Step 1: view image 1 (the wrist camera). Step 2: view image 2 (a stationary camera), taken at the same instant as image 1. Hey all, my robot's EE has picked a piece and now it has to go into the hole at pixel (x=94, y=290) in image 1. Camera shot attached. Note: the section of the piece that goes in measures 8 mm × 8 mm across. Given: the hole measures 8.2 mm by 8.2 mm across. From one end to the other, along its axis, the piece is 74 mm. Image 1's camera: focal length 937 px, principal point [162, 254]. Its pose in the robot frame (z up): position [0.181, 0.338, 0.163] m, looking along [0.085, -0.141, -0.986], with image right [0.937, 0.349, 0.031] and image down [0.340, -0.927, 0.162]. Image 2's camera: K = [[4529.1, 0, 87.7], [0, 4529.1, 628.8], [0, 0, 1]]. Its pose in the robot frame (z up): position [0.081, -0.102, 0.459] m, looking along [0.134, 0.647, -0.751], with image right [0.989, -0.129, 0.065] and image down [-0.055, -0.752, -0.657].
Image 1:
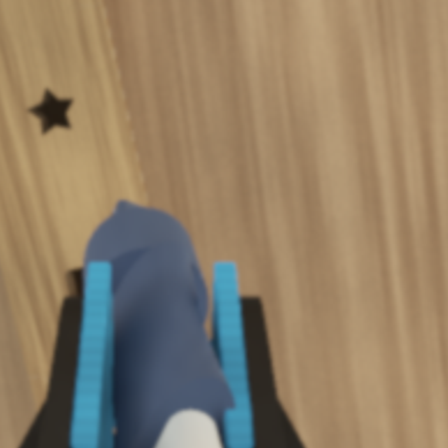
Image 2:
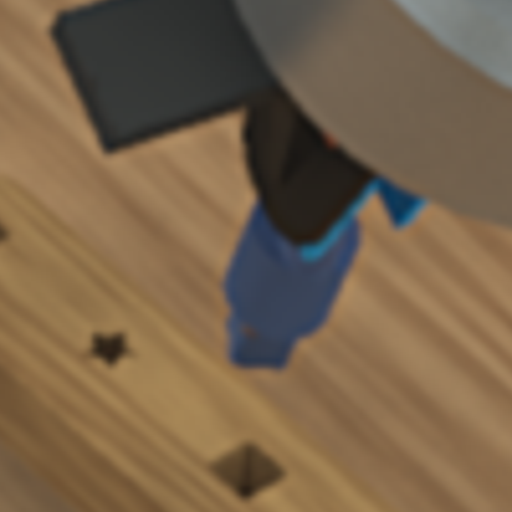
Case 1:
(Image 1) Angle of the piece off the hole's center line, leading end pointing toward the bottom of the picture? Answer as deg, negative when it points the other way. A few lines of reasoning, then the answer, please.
Leading end at [133, 230]
50 mm back along its center line: [164, 405]
If it were straight, that would be at [133, 302]
The difference has a component of 105.9 px toward the bottom of the picture
At about 10.15 px/mm, that's 105.9 / 10.15 = 10.4 mm
Its tail end leans asin(10.4 / 50) = 12° that way, so its leading end points toward the top of the picture
Answer: -12

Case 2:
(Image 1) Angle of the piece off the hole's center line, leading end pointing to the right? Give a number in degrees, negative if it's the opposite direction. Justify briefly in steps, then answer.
Leading end at [133, 230]
50 mm back along its center line: [164, 405]
If it were straight, that would be at [133, 302]
The difference has a component of 30.2 px to the right
At about 10.42 px/mm, that's 30.2 / 10.42 = 2.9 mm
Its tail end leans asin(2.9 / 50) = 3° that way, so its leading end points to the left
Answer: -3

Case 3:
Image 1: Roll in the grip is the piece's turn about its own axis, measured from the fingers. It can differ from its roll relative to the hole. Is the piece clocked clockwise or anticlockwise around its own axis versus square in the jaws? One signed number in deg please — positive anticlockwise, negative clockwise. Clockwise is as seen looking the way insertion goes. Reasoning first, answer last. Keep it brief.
Across its leading end, its midline runs from [108, 220] to [158, 239]
Square in the fingers, that would run from [106, 231] to [160, 229]
So it's rolled about 24° clockwise
Answer: -24

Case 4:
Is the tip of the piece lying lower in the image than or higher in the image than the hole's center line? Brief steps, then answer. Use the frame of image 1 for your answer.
Leading end at [133, 230], hole at [94, 290]
Gap along the axis ≈ 11.0 mm
Pushed straight in, it lands at [133, 220]
Its miss has a component of 69.2 px toward the top of the picture
Scale that way ≈ 6.22 px/mm
Offset = 69.2 / 6.22 = 11.1 mm
Answer: higher

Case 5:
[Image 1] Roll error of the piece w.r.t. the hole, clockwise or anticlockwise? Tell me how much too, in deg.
clockwise, 36°
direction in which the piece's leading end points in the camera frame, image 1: [-0.09, -0.36, 0.93]
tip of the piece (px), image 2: [255, 345]
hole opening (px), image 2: [247, 470]
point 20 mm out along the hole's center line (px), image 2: [261, 366]
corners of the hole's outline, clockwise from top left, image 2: [204, 465], [249, 439], [290, 474], [245, 501]
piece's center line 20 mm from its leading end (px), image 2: [292, 258]
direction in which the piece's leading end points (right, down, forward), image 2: [-0.21, 0.52, 0.83]
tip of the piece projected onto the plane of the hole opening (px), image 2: [247, 402]

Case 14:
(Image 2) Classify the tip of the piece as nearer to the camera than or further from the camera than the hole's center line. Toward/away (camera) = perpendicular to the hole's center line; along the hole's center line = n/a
further

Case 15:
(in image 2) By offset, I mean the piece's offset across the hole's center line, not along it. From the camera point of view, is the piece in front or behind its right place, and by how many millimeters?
Behind, 12.7 mm
